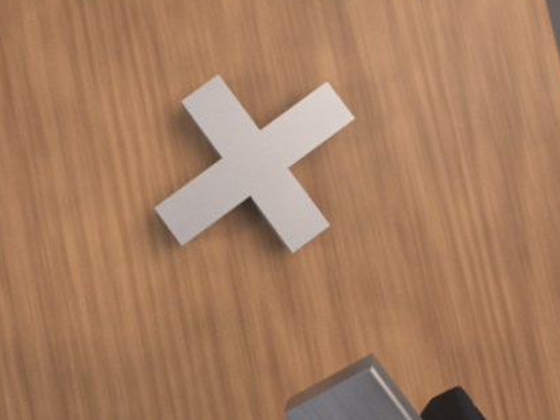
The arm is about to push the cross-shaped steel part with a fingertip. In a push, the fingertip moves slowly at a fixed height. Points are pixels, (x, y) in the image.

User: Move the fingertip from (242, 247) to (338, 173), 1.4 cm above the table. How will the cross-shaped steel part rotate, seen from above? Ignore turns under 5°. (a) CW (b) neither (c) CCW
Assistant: c

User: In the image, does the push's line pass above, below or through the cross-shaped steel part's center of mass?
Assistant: Below it

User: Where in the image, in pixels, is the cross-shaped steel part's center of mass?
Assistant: (253, 163)

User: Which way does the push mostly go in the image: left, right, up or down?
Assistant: right
